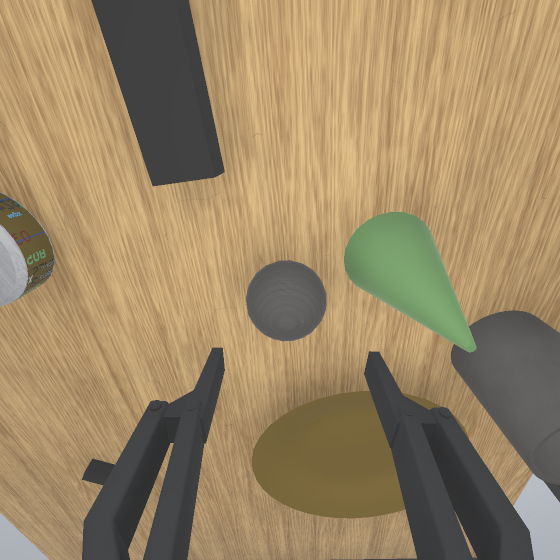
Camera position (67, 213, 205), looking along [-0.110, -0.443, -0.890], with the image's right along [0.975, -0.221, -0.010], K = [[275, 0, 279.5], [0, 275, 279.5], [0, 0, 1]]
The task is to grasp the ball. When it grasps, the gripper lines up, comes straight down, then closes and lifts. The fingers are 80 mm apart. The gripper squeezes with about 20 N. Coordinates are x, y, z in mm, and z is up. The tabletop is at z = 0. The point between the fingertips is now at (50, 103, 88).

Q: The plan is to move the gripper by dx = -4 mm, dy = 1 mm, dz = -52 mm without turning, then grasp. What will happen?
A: It's held firmly, and lifts cleanly.

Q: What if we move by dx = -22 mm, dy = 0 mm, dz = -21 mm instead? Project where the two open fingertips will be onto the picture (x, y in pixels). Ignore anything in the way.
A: (197, 341) and (323, 344)

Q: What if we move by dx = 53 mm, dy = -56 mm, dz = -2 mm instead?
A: (330, 408) and (456, 411)

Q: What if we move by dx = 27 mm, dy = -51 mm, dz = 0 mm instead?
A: (289, 412) and (415, 416)

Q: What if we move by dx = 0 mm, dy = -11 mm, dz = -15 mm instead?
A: (234, 355) and (361, 358)

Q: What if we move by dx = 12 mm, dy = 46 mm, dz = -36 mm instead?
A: (230, 257) and (363, 260)

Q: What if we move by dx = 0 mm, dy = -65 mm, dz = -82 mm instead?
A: (262, 348) and (348, 350)

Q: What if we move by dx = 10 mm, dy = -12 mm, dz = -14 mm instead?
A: (248, 355) and (377, 358)

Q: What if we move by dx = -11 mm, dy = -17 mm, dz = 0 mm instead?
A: (215, 383) and (350, 386)
